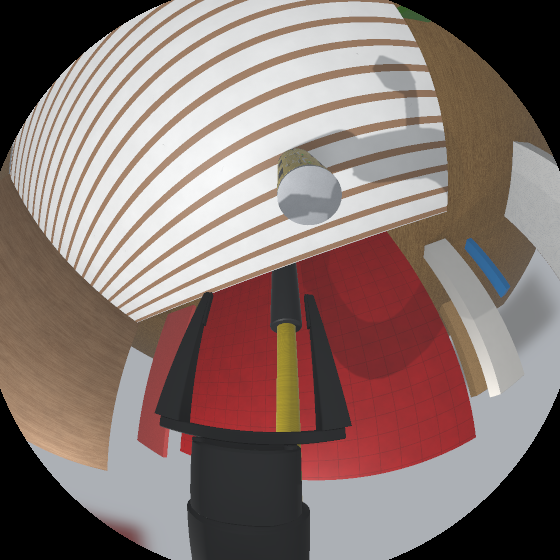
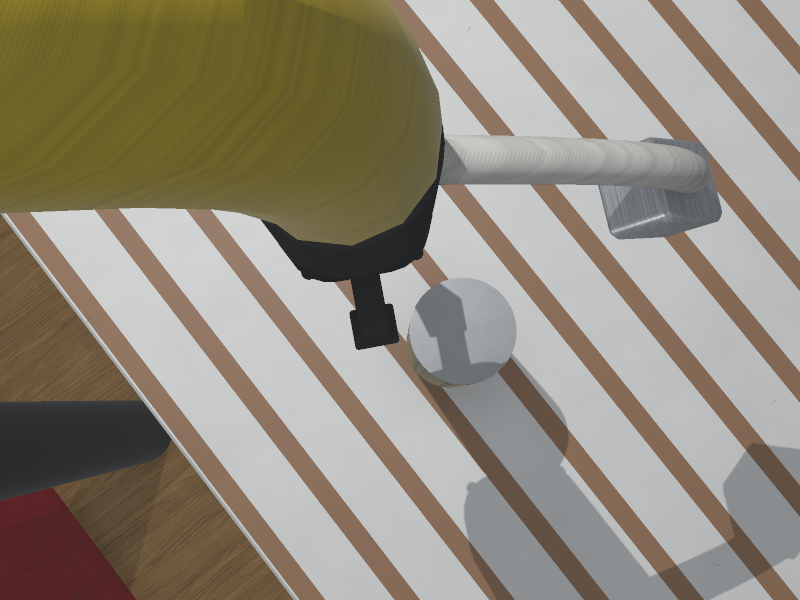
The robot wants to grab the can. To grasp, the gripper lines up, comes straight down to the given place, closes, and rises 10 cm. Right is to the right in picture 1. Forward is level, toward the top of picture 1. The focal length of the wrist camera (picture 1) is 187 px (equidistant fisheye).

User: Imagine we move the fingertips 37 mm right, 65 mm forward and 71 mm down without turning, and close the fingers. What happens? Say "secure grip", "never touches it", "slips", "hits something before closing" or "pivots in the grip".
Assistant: slips
